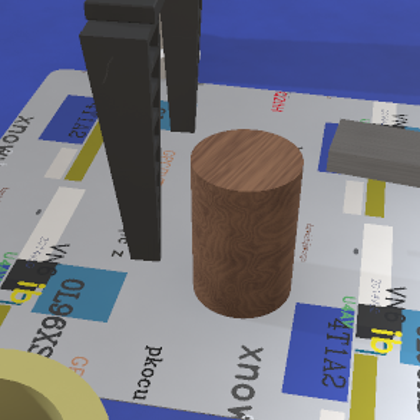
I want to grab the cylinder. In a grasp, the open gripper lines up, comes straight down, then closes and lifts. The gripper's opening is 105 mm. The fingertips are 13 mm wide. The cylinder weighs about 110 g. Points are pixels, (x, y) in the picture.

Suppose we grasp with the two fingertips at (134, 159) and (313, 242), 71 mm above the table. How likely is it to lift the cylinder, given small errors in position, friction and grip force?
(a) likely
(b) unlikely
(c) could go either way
c
